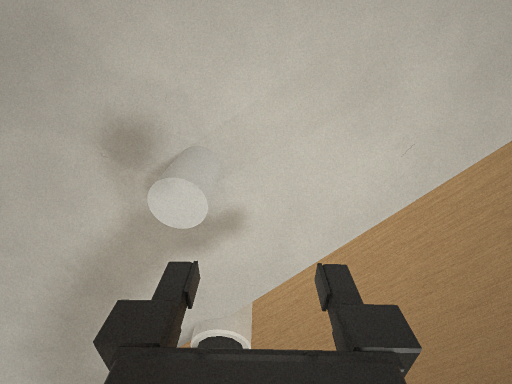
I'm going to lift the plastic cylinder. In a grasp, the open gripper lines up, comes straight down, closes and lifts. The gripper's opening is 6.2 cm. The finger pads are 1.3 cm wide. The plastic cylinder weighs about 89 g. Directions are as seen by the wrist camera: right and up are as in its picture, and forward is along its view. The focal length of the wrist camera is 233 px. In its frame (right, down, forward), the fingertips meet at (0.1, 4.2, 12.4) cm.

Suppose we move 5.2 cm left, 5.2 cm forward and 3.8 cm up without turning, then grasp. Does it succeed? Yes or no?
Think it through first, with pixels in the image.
Open fingertips: (147, 196) and (229, 197)
Their height above the table: 5.7 cm
Way in: clear.
The fingers overlap it by 1.1 cm from their tips.
Width at the pads: 4.2 cm
Once gripped, the pads press on it head-on.
Weight: about 89 g
Center of mass: (190, 183), 0.0 cm horizontally from the middle of where it's gripped
The pads can hold that.
Answer: Yes
